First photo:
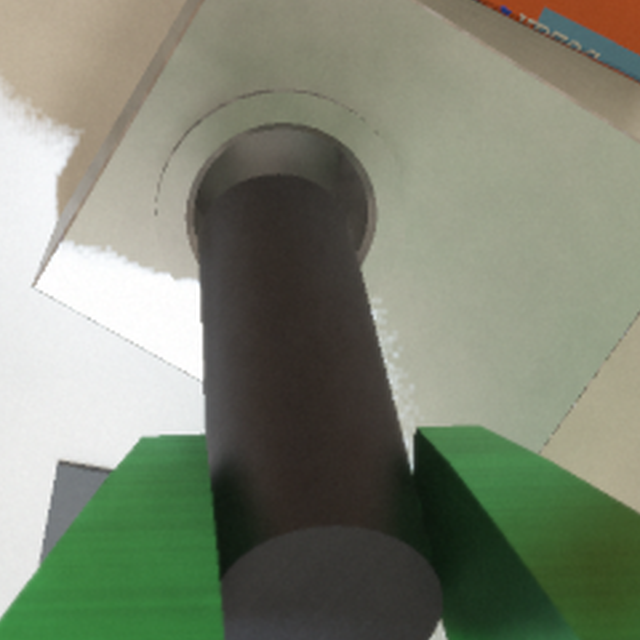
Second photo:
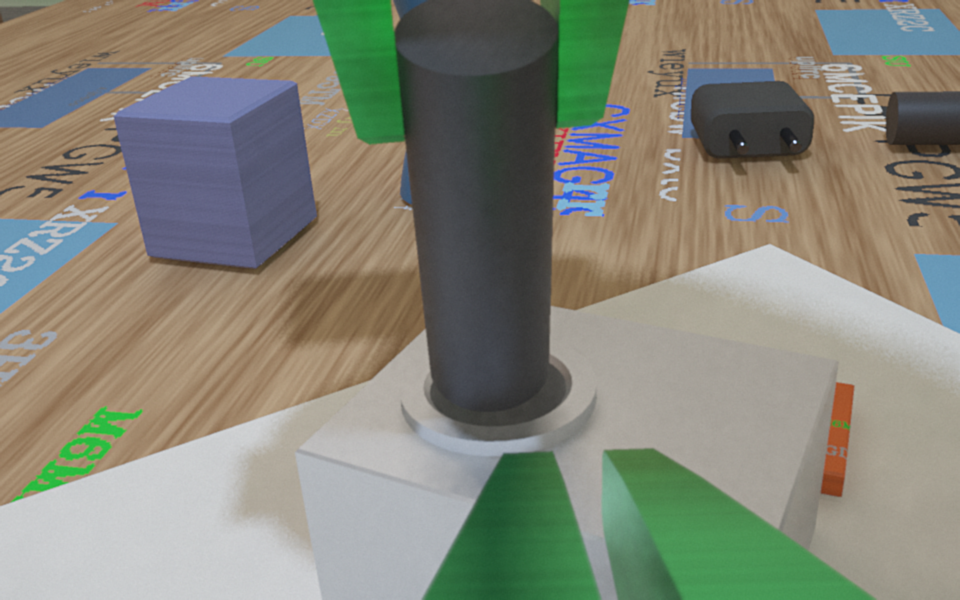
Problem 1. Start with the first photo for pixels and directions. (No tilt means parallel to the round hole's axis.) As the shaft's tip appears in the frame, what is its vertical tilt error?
Tip tilted up
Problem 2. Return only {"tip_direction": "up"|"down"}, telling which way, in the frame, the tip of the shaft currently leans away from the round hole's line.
{"tip_direction": "up"}
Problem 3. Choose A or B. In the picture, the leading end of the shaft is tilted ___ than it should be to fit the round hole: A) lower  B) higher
B
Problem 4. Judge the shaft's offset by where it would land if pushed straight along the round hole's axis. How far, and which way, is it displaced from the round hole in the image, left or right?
1.3 mm left
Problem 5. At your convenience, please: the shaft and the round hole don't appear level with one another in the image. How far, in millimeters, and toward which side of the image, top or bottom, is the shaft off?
Toward the bottom, 2.1 mm
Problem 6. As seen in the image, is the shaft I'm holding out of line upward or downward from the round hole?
downward
